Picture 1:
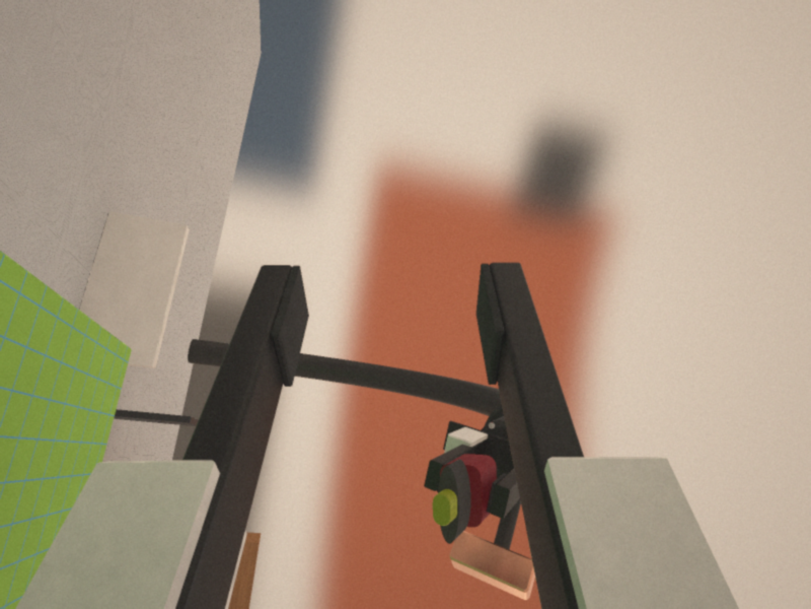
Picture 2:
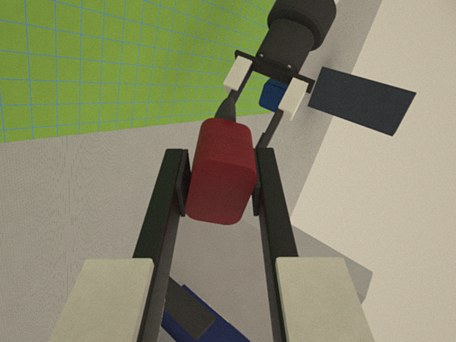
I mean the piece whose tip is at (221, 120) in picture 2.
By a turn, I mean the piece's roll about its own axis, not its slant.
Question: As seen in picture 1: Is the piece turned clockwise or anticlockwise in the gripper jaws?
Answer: anticlockwise

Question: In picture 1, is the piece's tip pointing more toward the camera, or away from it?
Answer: toward

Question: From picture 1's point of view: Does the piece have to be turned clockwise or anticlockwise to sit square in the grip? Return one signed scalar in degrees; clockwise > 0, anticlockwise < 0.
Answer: 15

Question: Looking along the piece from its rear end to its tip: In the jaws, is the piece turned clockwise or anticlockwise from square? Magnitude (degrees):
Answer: 15° clockwise
